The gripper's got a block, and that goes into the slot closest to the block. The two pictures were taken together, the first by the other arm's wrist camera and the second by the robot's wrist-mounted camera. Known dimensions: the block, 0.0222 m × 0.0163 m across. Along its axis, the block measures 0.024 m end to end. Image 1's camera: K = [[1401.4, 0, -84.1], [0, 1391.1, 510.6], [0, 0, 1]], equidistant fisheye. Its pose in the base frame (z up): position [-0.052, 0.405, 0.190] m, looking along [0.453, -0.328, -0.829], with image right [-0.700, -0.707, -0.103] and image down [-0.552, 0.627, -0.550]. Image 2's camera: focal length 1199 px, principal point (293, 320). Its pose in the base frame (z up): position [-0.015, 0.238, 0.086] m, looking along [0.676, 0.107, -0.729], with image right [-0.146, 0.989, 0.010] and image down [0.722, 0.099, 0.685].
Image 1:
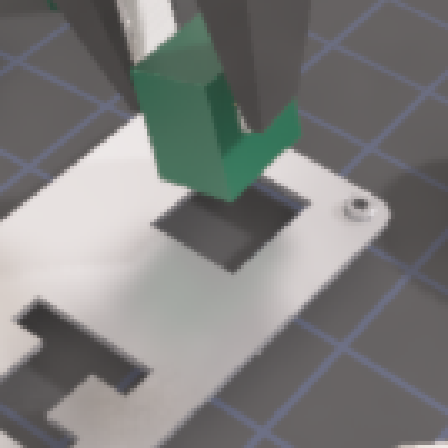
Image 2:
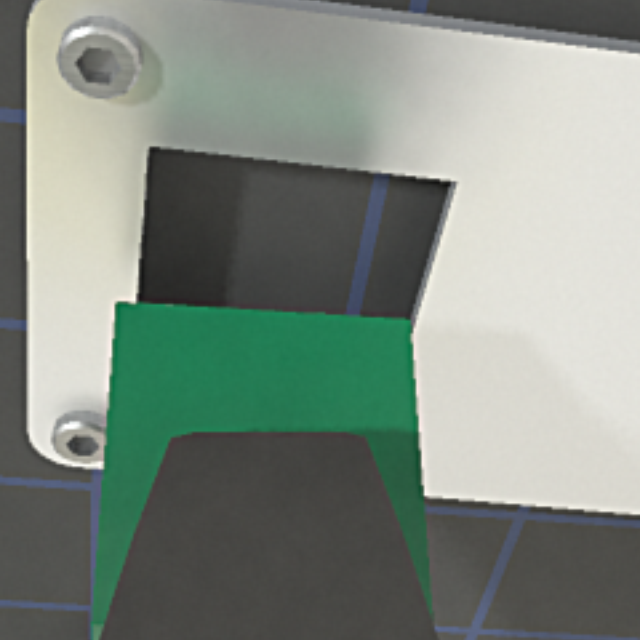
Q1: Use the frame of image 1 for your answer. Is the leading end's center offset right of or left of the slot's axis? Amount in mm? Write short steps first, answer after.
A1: Leading end at (231, 157), slot at (232, 213)
Gap along the axis ≈ 10.5 mm
Pushed straight in, it lands at (228, 199)
Its miss has a component of 5.4 px left
Scale that way ≈ 5.38 px/mm
Offset = 5.4 / 5.38 = 1.0 mm
Answer: Left, 1.0 mm
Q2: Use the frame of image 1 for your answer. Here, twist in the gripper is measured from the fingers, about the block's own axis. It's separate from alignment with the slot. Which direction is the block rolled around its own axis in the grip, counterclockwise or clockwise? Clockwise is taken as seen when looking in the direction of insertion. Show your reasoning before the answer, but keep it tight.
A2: Across its leading end, its midline runs from (196, 147) to (267, 168)
Square in the fingers, that would run from (193, 150) to (270, 165)
So it's rolled about 7° clockwise
Answer: Clockwise
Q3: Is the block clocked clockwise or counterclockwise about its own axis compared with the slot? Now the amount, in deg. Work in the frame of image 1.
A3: Counterclockwise, 1°
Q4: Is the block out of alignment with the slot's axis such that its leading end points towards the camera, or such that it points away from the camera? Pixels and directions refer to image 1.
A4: Towards
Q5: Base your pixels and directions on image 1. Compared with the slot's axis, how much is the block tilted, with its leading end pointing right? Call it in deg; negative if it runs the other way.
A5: 14
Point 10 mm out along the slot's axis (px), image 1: (235, 173)
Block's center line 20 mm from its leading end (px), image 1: (210, 65)
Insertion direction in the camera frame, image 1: [0.10, 0.55, 0.83]
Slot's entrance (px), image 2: (288, 254)
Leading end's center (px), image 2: (253, 362)
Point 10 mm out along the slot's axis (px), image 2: (288, 335)
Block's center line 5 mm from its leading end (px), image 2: (253, 418)
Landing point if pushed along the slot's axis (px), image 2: (255, 276)
